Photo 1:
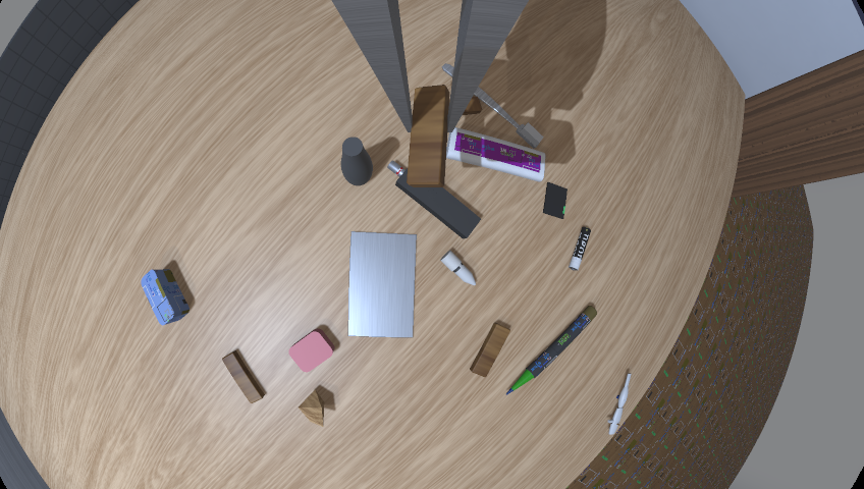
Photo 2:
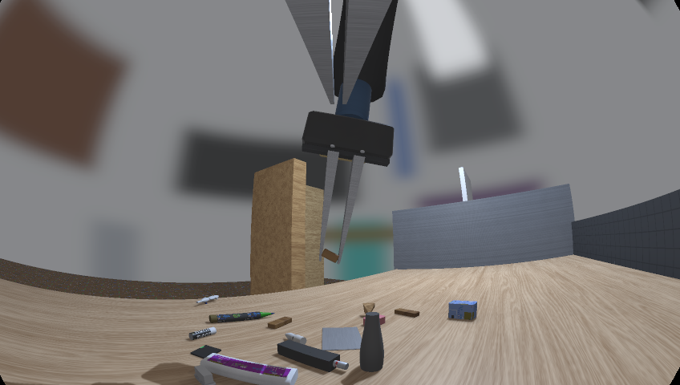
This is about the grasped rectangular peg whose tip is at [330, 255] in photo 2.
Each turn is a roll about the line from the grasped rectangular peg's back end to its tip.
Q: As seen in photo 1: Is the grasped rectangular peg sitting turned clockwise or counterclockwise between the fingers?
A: Counterclockwise
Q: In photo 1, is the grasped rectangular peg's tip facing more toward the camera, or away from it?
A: Away
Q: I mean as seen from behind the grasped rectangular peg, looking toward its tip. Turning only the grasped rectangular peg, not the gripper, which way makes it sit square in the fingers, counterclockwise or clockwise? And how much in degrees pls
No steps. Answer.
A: Clockwise, 19 degrees
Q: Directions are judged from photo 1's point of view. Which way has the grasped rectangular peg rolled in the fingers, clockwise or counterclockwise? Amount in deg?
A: Counterclockwise, 19 degrees
